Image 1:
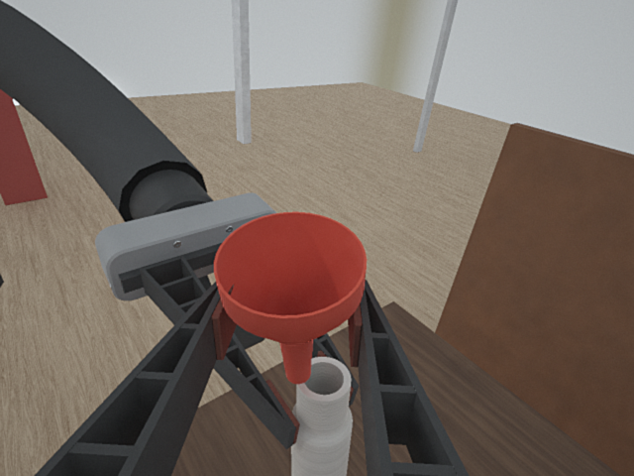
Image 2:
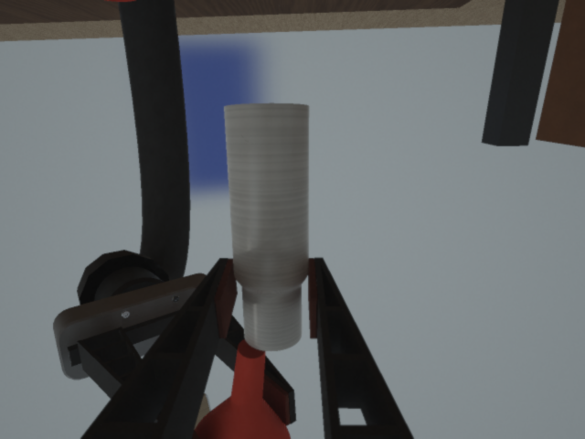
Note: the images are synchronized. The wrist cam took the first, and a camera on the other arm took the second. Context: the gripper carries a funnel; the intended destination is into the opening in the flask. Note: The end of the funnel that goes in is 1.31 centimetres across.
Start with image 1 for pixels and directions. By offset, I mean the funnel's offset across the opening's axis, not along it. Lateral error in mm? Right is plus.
-11 mm
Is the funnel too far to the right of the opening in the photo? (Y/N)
N
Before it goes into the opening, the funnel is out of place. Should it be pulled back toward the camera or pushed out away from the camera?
Pulled back
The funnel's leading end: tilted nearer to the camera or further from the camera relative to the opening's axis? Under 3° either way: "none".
Further
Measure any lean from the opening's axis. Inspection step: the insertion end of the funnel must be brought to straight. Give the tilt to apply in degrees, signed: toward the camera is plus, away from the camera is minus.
11°
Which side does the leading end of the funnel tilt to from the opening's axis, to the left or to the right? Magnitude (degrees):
Right, 1°
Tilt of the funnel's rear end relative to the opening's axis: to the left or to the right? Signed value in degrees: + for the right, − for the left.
-1
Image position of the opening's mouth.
(323, 377)
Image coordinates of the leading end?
(298, 372)
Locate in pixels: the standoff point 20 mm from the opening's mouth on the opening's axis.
(325, 342)
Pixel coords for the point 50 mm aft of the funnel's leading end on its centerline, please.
(293, 293)
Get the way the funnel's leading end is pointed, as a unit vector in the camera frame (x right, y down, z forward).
[0.01, 0.75, 0.66]
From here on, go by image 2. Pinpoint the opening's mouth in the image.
(273, 333)
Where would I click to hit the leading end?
(251, 347)
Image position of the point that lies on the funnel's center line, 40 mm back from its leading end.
(244, 420)
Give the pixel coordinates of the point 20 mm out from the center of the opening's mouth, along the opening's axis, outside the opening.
(274, 376)
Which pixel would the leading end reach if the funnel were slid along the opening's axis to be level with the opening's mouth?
(251, 345)
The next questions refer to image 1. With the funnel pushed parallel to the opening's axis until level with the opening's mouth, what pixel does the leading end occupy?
(298, 374)
